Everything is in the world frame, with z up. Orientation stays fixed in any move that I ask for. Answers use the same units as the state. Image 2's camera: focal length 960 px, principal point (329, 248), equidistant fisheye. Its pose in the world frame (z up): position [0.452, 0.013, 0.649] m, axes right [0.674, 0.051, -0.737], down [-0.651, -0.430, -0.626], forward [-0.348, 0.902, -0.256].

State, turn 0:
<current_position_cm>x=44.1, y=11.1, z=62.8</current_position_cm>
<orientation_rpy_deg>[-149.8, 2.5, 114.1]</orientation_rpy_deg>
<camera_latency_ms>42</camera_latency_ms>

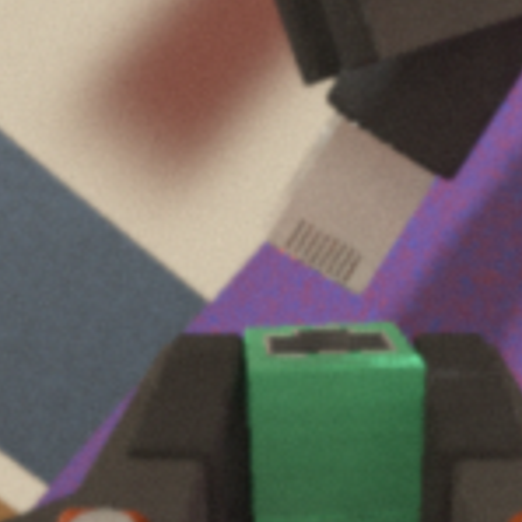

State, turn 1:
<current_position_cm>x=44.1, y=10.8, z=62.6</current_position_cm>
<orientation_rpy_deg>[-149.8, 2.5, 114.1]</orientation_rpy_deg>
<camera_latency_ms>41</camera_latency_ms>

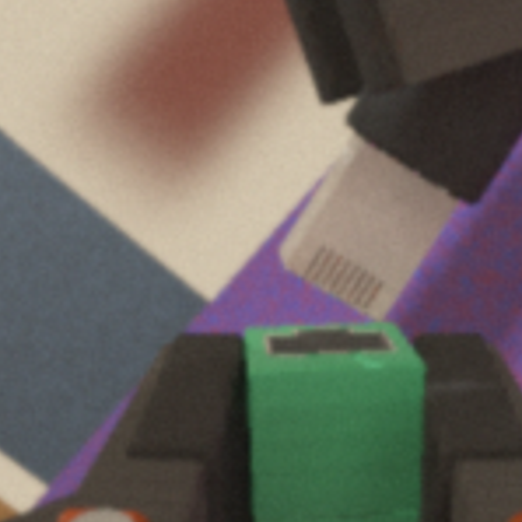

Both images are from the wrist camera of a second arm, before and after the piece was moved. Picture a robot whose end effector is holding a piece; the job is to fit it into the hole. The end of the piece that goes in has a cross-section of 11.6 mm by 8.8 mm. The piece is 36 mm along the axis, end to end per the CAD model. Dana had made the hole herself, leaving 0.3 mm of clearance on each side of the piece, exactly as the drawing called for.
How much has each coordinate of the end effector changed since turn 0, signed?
x=0.0, y=-0.3, z=-0.2
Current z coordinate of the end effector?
62.6 cm
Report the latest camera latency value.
41 ms
